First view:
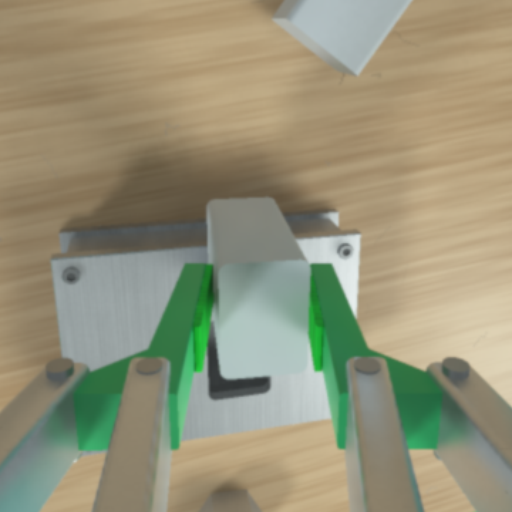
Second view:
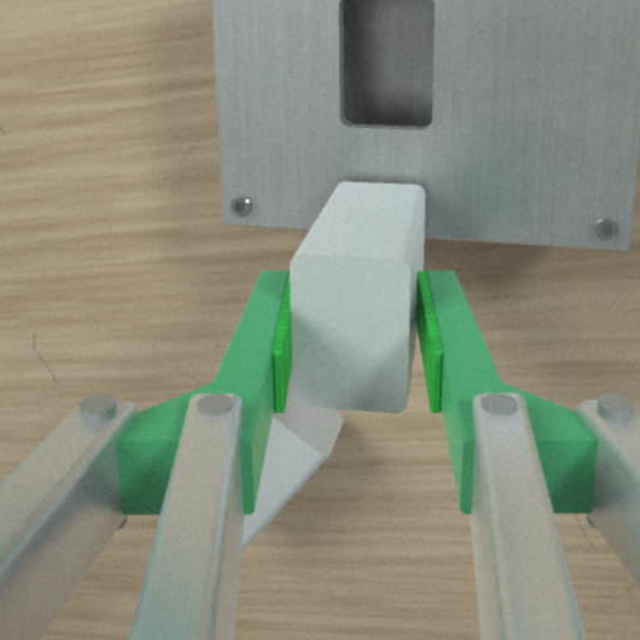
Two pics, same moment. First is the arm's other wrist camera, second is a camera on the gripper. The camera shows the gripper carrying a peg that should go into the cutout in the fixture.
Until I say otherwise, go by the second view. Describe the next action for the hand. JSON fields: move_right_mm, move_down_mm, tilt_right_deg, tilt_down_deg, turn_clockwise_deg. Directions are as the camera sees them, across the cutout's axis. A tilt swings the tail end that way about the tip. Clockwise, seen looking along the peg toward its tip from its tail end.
{"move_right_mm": 0.7, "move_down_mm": -41.8, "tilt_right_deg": -4, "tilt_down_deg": 0, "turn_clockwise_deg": 0}
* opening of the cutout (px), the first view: (239, 358)
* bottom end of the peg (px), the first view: (241, 243)
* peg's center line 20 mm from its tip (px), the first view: (249, 271)
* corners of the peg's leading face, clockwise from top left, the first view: (206, 199), (275, 196), (274, 285), (208, 289)
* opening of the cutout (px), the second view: (385, 63)
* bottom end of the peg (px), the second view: (379, 243)
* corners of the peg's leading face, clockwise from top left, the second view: (335, 181), (425, 184), (422, 303), (336, 298)
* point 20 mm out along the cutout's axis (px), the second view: (368, 73)
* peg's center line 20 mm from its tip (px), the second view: (369, 275)
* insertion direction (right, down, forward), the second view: [0.20, -0.25, 0.95]
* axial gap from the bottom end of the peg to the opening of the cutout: 0.28 cm
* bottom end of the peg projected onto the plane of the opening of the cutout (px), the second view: (381, 239)
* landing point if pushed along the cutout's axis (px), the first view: (240, 240)
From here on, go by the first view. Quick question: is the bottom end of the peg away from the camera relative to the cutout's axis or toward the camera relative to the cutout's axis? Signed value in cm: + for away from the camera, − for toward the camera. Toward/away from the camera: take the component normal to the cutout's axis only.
-3.96
